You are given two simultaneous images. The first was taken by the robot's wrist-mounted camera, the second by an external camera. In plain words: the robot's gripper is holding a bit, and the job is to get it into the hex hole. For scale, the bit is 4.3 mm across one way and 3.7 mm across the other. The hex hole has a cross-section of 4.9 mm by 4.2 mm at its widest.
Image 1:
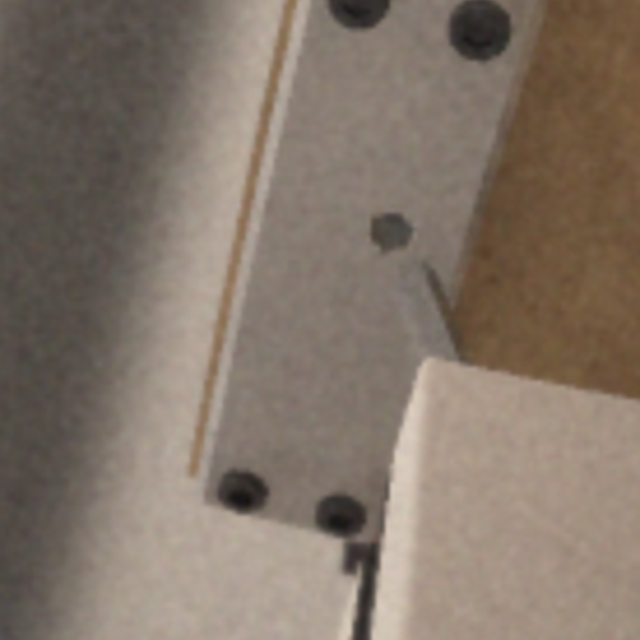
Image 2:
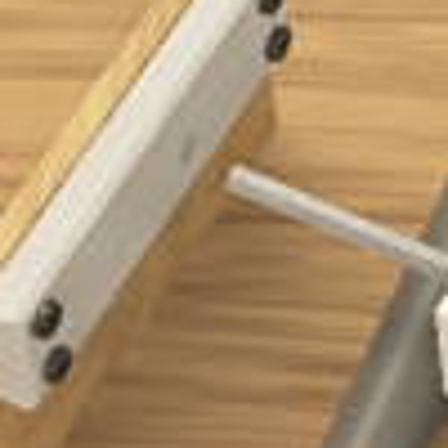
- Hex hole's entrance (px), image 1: (391, 232)
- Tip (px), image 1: (413, 276)
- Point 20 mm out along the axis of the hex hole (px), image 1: (370, 352)
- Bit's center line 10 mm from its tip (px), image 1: (433, 331)
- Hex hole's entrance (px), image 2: (190, 148)
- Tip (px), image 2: (229, 176)
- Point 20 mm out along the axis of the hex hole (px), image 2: (310, 196)
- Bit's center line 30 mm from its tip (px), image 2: (419, 256)
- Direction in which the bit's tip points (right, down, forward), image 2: [-0.92, -0.39, 0.04]
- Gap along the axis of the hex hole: 6.3 mm
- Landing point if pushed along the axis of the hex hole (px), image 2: (192, 160)
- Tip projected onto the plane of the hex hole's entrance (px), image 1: (418, 241)
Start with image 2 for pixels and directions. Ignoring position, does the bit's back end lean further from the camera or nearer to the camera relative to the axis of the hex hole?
Further
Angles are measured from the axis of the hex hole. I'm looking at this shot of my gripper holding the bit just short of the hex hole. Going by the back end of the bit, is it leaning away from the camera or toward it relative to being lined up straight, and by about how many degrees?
Away from the camera, 15°
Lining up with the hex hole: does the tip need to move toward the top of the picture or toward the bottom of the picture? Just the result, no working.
Up
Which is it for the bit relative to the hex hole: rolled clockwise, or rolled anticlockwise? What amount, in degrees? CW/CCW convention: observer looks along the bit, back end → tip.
Can't tell exactly from this view: probably between 24° clockwise and 5° anticlockwise. I'd look again from closer, or from another side.
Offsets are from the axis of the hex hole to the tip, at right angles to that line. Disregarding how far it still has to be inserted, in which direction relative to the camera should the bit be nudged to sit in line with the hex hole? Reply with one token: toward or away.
toward
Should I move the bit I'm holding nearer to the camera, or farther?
I should move it nearer.
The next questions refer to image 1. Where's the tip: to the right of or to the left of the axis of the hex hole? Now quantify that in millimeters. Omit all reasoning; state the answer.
Right, 2.8 mm
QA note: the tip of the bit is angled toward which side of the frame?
Left
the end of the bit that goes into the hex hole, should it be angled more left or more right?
right
